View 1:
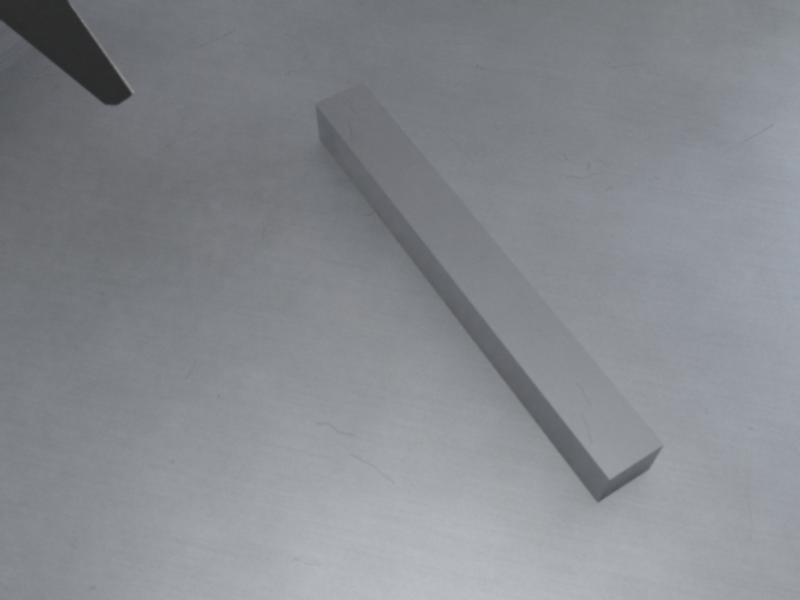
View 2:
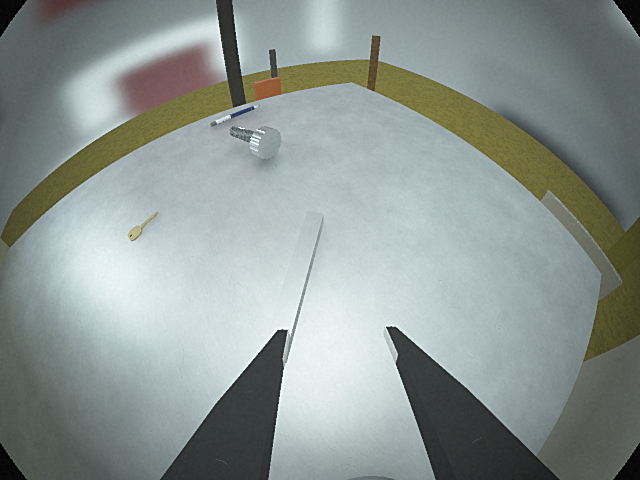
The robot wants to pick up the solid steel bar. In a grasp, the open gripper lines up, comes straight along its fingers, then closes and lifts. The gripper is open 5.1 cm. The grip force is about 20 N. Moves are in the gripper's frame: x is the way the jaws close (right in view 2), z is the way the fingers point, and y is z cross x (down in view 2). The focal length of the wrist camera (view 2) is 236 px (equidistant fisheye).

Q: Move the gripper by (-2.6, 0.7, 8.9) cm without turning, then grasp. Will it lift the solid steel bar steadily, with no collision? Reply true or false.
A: true

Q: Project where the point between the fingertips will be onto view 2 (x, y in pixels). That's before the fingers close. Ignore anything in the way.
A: (299, 279)

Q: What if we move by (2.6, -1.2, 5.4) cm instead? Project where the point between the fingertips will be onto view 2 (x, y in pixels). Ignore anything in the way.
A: (367, 274)

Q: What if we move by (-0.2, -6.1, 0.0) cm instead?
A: (335, 218)

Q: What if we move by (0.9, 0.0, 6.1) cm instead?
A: (342, 285)

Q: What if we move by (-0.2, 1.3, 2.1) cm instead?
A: (331, 329)

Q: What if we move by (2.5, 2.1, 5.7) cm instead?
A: (362, 311)

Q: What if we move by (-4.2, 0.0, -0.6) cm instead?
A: (257, 337)

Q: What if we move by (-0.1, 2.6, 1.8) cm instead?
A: (333, 347)
